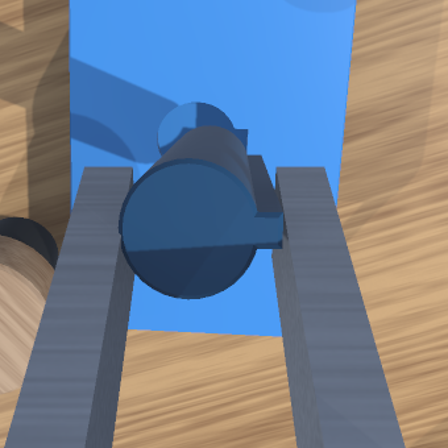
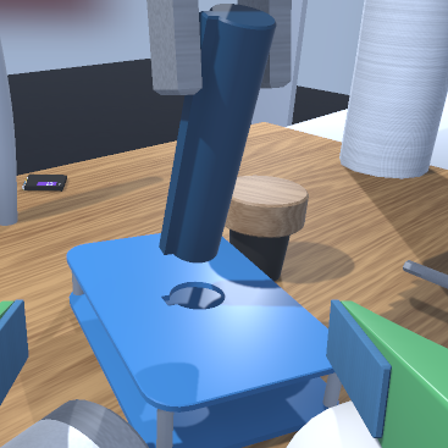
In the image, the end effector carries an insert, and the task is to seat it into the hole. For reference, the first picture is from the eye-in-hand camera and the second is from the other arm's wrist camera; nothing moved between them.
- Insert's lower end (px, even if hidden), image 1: (209, 164)
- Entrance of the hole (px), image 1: (196, 140)
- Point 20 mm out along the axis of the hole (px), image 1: (194, 165)
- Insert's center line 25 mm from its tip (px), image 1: (205, 177)
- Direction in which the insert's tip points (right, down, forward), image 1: [0.05, -0.03, 1.00]
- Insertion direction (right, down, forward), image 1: [0.03, -0.27, 0.96]
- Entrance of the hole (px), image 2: (197, 295)
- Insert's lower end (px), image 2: (192, 247)
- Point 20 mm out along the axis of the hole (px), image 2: (200, 248)
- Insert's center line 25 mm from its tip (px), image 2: (205, 189)
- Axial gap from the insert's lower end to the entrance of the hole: 21 mm
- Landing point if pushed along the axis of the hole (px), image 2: (189, 298)
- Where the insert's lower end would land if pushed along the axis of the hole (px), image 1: (210, 137)
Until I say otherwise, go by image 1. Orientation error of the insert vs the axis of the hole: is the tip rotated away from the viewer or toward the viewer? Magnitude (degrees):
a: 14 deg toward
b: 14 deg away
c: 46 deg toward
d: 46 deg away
b
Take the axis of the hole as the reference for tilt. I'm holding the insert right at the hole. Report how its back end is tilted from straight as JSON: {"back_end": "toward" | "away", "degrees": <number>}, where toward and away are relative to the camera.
{"back_end": "toward", "degrees": 14}
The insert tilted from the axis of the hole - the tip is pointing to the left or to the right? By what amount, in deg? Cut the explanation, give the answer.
2 deg right
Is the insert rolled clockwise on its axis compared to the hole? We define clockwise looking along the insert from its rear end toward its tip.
No
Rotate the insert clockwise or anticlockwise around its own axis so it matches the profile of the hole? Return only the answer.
Clockwise
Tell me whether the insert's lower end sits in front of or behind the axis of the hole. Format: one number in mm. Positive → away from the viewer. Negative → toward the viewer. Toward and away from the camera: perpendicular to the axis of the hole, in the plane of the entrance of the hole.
-1
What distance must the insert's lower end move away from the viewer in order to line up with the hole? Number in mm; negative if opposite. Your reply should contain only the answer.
1
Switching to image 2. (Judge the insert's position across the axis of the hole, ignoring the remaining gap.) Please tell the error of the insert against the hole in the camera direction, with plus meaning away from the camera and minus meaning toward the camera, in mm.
-3 mm
